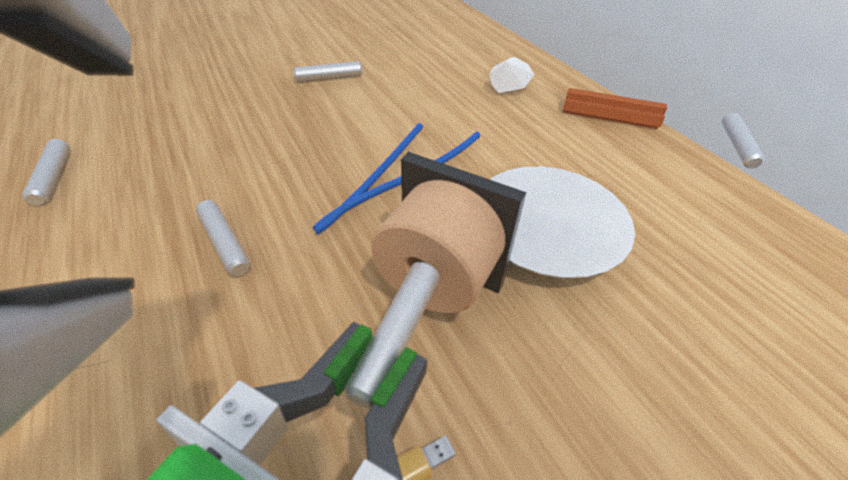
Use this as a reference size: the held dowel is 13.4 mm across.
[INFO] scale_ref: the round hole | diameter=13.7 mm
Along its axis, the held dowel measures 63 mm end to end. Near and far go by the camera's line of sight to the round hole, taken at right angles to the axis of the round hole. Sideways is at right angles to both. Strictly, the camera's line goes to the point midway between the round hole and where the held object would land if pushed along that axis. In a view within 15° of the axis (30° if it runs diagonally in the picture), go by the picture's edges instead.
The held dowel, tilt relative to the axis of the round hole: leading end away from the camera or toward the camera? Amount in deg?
toward, 1°
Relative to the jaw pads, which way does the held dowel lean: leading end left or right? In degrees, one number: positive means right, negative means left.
-6
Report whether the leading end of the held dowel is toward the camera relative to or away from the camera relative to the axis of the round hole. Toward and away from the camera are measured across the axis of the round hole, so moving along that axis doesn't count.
toward
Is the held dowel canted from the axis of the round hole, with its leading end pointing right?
no
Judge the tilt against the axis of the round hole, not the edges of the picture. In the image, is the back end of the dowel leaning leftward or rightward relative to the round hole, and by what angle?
Rightward, 6°
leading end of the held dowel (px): (427, 269)
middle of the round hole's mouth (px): (418, 269)
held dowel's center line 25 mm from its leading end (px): (403, 315)
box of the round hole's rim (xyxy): [405, 258, 430, 280]
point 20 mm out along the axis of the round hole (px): (396, 300)
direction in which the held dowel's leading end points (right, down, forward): [0.39, -0.70, 0.60]
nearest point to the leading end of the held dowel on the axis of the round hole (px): (412, 277)
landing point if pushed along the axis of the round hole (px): (433, 261)
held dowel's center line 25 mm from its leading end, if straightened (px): (398, 311)
